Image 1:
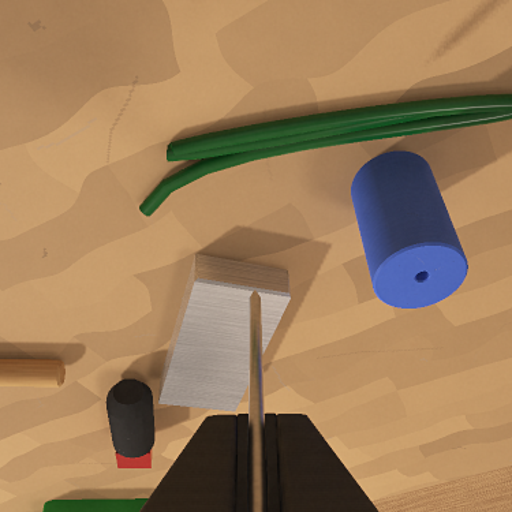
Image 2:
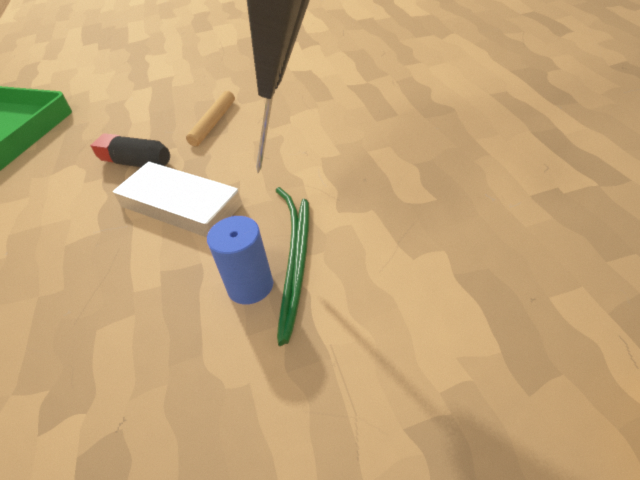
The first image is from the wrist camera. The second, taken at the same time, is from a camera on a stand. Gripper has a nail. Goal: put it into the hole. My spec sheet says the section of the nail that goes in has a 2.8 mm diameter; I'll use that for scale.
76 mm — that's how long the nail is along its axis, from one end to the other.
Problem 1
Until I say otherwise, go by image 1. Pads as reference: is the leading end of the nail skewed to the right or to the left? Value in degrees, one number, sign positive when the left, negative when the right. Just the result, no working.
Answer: 0
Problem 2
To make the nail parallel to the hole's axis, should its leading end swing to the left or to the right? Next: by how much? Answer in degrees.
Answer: 2° right
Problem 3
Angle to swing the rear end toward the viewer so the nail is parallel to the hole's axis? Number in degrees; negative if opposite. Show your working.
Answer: If it were straight, the nail would be seen about 47° from end-on
It's seen about 29° from end-on
Its rear end leans 47 - 29 = 18° toward the viewer, so its leading end points away from the viewer
So: -18
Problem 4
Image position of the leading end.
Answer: [254, 290]
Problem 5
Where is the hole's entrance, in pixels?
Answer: [422, 276]
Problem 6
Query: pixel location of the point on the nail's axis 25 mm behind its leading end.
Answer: [255, 349]
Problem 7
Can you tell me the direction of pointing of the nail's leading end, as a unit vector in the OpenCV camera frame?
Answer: [-0.03, -0.54, 0.84]
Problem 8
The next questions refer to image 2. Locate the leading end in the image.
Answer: [257, 173]
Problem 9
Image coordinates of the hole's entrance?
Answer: [234, 234]
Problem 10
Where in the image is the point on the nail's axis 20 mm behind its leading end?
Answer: [262, 140]
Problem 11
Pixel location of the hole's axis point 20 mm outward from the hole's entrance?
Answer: [222, 199]
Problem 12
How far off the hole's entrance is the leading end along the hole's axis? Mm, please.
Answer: 1.1 mm
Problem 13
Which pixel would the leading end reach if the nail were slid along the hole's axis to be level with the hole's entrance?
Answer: [258, 175]
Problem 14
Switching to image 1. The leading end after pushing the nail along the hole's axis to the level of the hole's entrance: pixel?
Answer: [254, 287]
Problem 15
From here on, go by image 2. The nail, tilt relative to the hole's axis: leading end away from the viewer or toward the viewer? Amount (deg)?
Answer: 7° away
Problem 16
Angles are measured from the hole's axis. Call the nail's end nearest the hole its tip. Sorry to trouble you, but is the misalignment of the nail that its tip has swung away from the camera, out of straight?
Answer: Yes
